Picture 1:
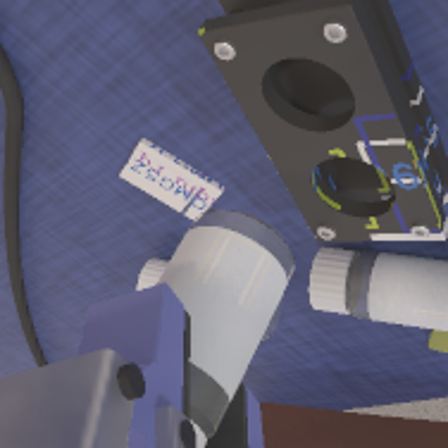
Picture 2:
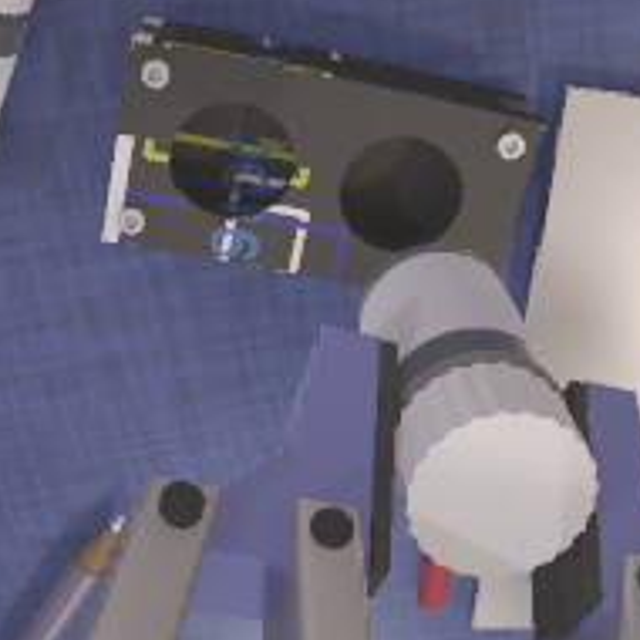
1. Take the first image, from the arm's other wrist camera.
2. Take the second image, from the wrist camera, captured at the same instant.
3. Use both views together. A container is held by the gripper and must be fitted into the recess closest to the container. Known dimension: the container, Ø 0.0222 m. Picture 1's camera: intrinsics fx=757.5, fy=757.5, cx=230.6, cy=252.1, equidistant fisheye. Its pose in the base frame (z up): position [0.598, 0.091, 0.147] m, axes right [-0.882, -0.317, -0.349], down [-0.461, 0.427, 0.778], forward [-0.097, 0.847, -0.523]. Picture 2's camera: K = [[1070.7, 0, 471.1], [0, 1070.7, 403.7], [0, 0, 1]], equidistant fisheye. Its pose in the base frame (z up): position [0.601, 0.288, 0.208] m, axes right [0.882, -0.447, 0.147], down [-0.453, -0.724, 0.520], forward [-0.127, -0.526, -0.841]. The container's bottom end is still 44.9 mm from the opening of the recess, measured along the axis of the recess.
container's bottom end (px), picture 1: [247, 239]
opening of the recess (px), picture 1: [307, 96]
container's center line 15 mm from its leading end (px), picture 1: [215, 299]
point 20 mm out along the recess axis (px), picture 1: [281, 155]
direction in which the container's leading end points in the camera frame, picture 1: [0.41, -0.77, 0.49]
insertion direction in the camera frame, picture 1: [0.35, -0.78, 0.52]
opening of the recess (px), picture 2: [401, 195]
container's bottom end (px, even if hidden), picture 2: [430, 308]
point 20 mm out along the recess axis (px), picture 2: [411, 236]
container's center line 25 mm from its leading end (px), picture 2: [458, 382]
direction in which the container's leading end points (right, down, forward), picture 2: [-0.18, -0.46, 0.87]
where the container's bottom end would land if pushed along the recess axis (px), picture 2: [403, 202]
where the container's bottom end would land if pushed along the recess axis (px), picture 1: [311, 93]
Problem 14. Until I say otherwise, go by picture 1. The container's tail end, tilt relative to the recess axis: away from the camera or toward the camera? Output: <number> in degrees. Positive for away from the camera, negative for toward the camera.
2
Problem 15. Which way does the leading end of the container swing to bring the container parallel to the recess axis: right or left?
left
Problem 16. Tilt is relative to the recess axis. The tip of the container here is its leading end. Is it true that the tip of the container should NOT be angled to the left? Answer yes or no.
no
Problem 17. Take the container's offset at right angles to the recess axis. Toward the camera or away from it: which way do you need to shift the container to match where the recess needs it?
Away
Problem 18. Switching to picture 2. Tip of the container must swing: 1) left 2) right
2
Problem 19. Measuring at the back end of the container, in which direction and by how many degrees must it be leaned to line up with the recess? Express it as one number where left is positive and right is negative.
+3°
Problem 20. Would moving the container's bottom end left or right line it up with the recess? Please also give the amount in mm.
0.1 mm left
